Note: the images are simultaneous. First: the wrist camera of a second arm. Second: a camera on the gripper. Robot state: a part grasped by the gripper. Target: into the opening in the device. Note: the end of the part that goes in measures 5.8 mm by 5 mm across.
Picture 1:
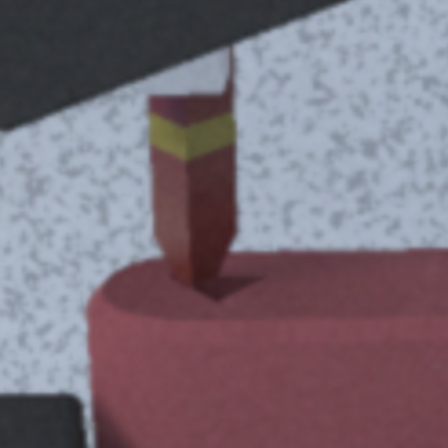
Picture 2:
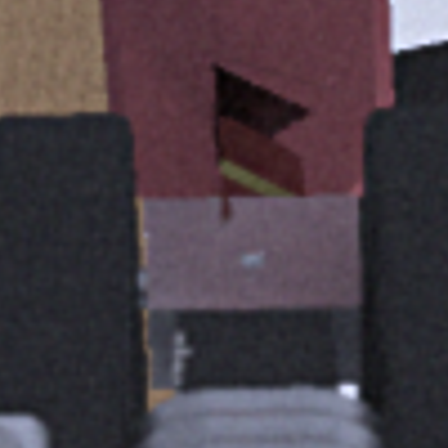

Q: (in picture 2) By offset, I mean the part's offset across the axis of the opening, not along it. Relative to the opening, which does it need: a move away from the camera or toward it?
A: toward
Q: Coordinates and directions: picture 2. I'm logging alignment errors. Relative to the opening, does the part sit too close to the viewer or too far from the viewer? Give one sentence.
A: It sits too far from the viewer.
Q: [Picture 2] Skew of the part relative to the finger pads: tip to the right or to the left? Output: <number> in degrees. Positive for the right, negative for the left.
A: 0
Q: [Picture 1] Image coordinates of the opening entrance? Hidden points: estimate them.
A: [219, 282]
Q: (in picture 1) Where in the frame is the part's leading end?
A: [194, 280]
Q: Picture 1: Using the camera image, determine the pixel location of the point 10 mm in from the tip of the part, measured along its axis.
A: [190, 136]
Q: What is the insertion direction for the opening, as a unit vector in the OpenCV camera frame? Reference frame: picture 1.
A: [0.01, 0.94, 0.34]
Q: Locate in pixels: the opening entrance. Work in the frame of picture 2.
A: [247, 115]
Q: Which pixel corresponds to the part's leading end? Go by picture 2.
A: [247, 140]
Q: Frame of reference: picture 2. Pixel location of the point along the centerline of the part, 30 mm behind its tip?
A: [255, 372]
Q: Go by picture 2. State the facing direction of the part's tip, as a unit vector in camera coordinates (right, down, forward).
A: [0.00, -0.40, 0.92]
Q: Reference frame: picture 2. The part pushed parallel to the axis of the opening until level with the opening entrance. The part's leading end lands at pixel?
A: [247, 139]
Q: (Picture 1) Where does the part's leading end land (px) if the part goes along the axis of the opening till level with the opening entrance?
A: [194, 283]
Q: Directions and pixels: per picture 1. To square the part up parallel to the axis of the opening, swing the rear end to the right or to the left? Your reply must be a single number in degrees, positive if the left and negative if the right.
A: 0
